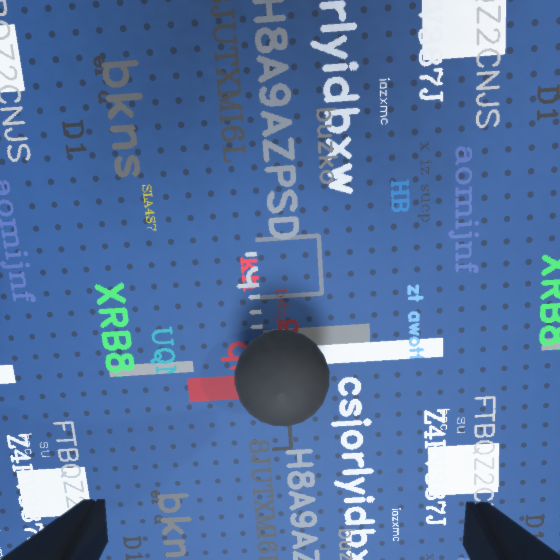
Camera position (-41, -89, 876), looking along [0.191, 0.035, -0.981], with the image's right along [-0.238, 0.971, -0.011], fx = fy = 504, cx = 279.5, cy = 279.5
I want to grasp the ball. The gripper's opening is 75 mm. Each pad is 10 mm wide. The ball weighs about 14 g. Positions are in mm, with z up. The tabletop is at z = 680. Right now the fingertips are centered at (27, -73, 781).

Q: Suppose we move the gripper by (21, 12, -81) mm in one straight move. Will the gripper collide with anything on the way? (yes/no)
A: no

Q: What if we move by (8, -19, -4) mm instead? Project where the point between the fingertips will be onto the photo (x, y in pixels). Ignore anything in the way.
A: (190, 521)

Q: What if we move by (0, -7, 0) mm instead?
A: (252, 513)

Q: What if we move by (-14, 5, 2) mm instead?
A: (326, 473)
